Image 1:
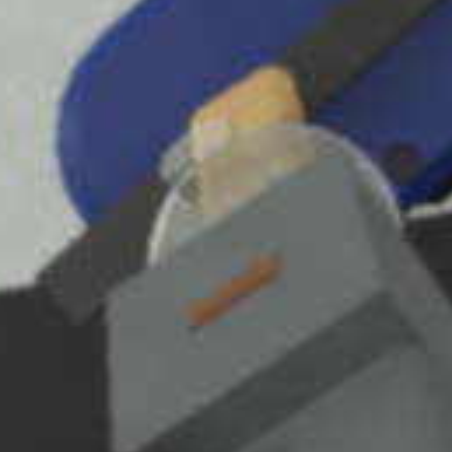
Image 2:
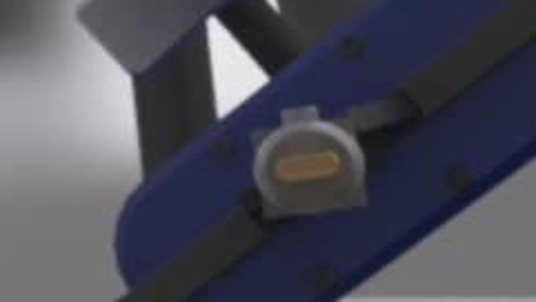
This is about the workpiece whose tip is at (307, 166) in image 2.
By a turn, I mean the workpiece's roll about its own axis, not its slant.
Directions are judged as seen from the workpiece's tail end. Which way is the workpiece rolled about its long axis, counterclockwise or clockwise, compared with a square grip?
counterclockwise

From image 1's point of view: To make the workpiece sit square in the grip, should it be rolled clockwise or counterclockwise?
clockwise
